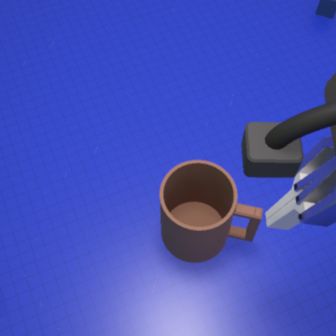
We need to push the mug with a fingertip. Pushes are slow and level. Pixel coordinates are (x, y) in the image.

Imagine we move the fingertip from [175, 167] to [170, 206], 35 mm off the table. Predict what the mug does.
It slides, and turns counterclockwise by about 15° (seen from above).
